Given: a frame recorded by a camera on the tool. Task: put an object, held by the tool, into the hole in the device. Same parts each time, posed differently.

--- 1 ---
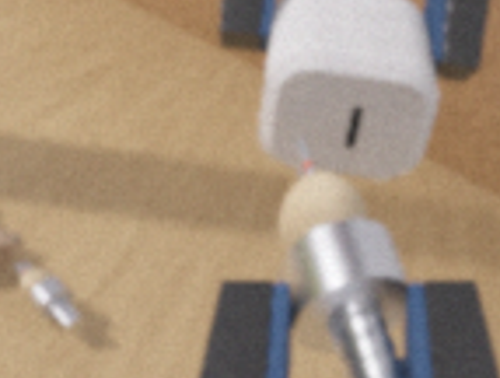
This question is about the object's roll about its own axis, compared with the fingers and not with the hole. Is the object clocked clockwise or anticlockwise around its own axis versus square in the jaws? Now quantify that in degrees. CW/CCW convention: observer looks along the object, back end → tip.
2° clockwise
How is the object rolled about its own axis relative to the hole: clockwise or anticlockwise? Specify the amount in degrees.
10° anticlockwise
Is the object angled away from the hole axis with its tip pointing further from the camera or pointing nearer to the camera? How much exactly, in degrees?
12° nearer
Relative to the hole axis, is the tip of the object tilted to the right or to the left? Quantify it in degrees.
16° left
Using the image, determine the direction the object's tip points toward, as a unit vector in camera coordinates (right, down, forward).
[-0.26, -0.79, 0.56]

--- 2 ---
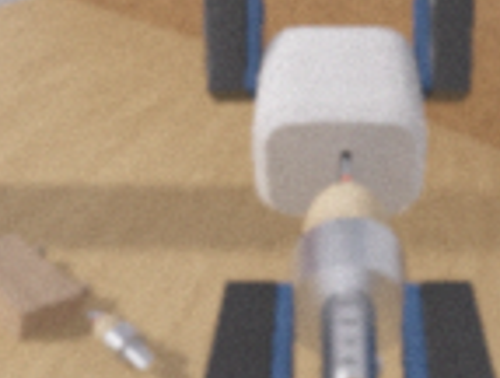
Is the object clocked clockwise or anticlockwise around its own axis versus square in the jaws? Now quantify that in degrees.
0°
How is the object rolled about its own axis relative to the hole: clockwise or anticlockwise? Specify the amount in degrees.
0°
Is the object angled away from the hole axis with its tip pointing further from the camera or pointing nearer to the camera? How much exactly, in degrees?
0°
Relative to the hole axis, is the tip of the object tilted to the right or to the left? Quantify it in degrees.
0°
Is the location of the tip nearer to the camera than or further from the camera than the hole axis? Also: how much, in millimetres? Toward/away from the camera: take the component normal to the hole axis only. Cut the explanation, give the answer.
0 mm
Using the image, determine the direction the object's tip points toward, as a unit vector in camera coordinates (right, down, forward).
[0.02, -0.68, 0.73]

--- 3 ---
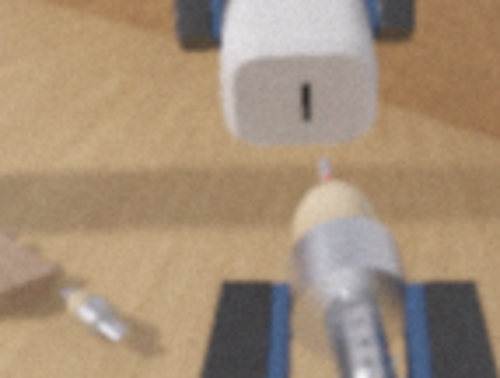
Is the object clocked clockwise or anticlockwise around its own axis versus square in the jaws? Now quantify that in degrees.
0°
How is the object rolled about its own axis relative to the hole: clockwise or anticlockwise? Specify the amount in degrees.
0°
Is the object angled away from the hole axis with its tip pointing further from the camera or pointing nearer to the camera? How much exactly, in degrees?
1° nearer
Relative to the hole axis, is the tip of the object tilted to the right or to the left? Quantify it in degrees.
4° left
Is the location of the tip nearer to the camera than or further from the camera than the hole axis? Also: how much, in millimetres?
0 mm
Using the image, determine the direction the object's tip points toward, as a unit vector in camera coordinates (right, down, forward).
[-0.12, -0.69, 0.72]

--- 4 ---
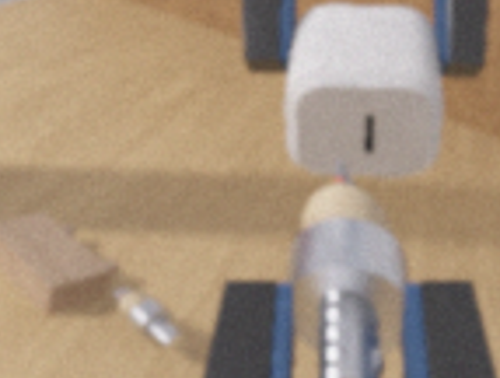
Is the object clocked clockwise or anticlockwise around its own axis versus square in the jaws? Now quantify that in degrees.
23° anticlockwise
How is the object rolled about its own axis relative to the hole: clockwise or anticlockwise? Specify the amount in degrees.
23° anticlockwise
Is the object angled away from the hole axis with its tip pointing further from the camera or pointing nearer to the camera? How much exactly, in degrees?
0°
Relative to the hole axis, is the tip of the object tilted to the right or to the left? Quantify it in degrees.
2° left
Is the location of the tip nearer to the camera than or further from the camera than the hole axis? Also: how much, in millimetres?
3 mm nearer
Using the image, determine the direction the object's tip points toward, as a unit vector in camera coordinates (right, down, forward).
[0.02, -0.68, 0.73]
